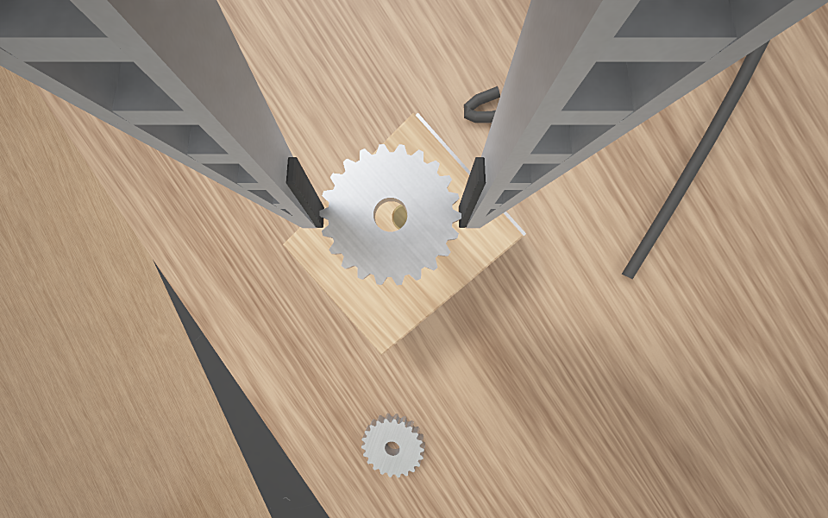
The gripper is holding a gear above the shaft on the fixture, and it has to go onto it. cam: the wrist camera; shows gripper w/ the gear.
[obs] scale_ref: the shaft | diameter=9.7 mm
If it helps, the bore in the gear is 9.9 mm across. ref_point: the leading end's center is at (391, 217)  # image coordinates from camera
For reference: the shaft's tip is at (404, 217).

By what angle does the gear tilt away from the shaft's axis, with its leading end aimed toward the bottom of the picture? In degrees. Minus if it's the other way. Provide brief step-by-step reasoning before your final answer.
Leading end at (391, 217)
10 mm back along its center line: (390, 213)
If it were straight, that would be at (384, 218)
The difference has a component of 5.6 px toward the top of the picture
At about 3.57 px/mm, that's 5.6 / 3.57 = 1.6 mm
Its back end leans asin(1.6 / 10) = 9° that way, so its leading end points toward the bottom of the picture
Answer: 9
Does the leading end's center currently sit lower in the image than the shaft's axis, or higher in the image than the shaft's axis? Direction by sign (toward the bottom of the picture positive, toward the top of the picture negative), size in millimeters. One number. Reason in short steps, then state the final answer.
Leading end at (391, 217), shaft at (404, 217)
Gap along the axis ≈ 18.3 mm
Pushed straight on, it lands at (401, 215)
Its miss has a component of 2.2 px toward the top of the picture
Scale that way ≈ 2.86 px/mm
Offset = 2.2 / 2.86 = 0.8 mm
Answer: -0.8
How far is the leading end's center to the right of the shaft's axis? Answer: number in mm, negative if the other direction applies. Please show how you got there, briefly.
Leading end at (391, 217), shaft at (404, 217)
Gap along the axis ≈ 18.3 mm
Pushed straight on, it lands at (401, 215)
Its miss has a component of 2.9 px left
Scale that way ≈ 2.79 px/mm
Offset = 2.9 / 2.79 = 1.0 mm
Answer: -1.0
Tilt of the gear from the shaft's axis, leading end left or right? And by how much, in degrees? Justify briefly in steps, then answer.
Leading end at (391, 217)
10 mm back along its center line: (390, 213)
If it were straight, that would be at (384, 218)
The difference has a component of 5.6 px right
At about 3.47 px/mm, that's 5.6 / 3.47 = 1.6 mm
Its back end leans asin(1.6 / 10) = 9° that way, so its leading end points left
Answer: 9 degrees left
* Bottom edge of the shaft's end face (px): (404, 229)
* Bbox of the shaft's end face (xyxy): [393, 206, 416, 229]
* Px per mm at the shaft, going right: 2.8
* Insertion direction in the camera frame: [0.17, -0.15, 0.97]
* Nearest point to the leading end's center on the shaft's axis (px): (394, 220)
